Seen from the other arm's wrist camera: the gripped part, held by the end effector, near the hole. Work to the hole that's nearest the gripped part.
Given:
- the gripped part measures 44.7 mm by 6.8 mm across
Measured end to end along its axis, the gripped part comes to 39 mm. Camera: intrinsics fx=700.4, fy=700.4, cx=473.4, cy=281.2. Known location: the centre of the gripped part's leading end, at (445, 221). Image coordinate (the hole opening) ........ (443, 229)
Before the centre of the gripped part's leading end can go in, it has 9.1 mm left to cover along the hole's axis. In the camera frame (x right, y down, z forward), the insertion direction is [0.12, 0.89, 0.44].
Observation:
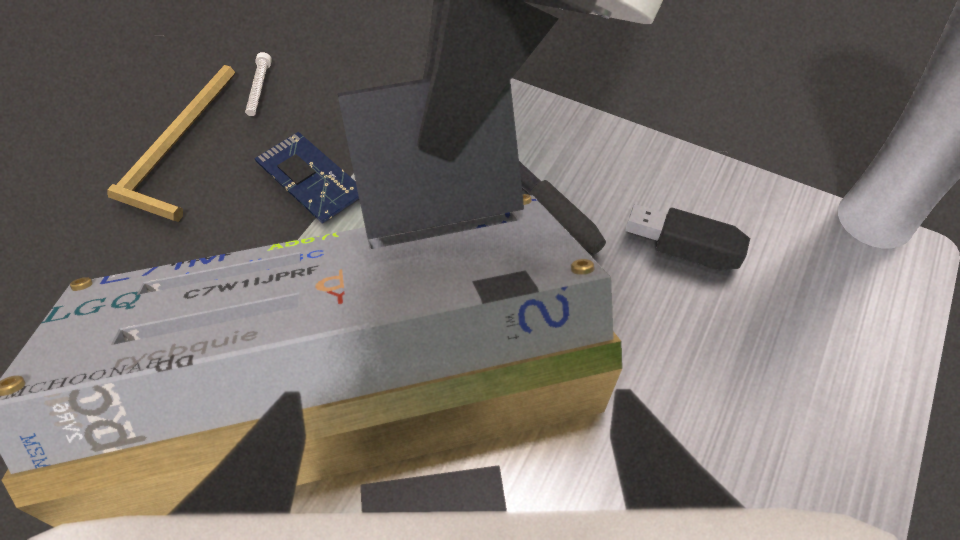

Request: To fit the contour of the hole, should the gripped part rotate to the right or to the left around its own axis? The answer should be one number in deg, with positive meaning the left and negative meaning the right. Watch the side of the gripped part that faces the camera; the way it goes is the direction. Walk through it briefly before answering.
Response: Across its leading end, its midline runs from (366, 236) to (521, 206)
Matched to the hole, that would run from (367, 236) to (521, 206)
So it's rolled about 0°
=> 0
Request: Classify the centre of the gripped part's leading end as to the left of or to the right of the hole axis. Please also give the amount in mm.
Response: Right, 0.9 mm
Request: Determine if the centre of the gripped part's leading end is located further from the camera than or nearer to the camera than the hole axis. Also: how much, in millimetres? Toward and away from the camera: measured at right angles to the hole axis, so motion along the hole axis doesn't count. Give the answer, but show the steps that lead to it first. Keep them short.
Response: Leading end at (445, 221), hole at (443, 229)
Gap along the axis ≈ 9.1 mm
Pushed straight in, it lands at (449, 250)
Its miss has a component of 21.3 px nearer to the camera
Scale that way ≈ 1.26 px/mm
Offset = 21.3 / 1.26 = 16.9 mm
=> Nearer, 16.9 mm
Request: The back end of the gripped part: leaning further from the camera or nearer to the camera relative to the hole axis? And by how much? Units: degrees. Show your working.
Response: Leading end at (445, 221)
30 mm back along its center line: (428, 115)
If it were straight, that would be at (429, 115)
The difference has a component of 0.8 px further from the camera
At about 0.82 px/mm, that's 0.8 / 0.82 = 1.0 mm
Its back end leans asin(1.0 / 30) = 2° that way, so its leading end points nearer to the camera
=> Further, 2°
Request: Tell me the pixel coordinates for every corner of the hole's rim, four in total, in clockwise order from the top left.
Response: (368, 239), (511, 211), (518, 219), (370, 248)
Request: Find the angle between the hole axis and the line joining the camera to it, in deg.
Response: 69°
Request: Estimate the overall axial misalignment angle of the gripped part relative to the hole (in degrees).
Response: 2°
